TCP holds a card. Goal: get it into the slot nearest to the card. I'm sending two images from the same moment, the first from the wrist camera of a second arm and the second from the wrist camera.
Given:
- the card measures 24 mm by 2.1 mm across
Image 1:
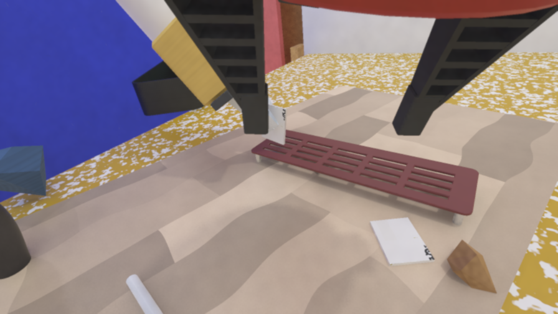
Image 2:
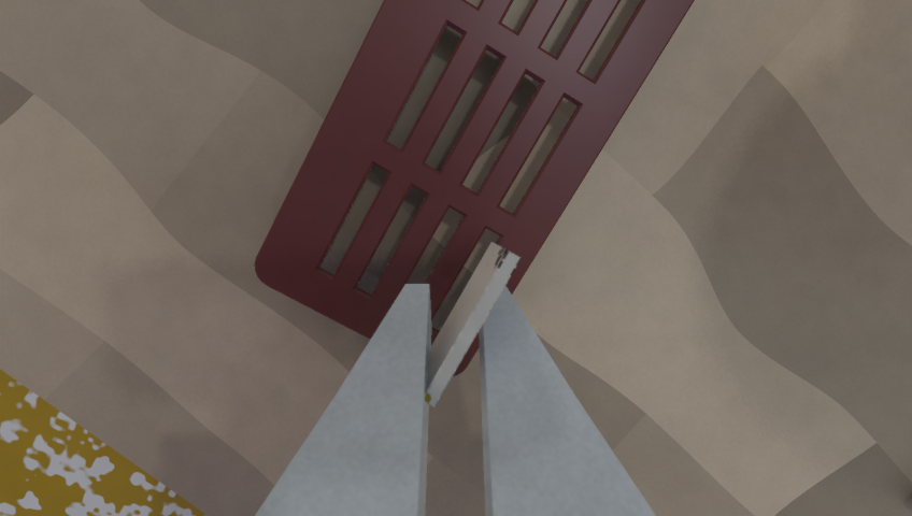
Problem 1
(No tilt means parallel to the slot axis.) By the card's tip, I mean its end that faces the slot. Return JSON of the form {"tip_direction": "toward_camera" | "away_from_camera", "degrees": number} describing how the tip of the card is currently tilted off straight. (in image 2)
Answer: {"tip_direction": "away_from_camera", "degrees": 9}
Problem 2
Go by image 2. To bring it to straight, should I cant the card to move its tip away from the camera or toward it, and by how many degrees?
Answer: Tip toward the camera, 9°
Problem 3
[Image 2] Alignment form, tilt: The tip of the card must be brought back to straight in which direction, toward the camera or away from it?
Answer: The tip must be brought back 9° toward the camera.
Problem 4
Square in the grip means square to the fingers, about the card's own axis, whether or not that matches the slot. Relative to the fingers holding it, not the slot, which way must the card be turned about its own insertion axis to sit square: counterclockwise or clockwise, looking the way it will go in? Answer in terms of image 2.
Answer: Counterclockwise
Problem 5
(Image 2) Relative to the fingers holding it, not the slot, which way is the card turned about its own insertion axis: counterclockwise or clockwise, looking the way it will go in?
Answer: Clockwise
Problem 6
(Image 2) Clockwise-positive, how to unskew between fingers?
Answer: -30°
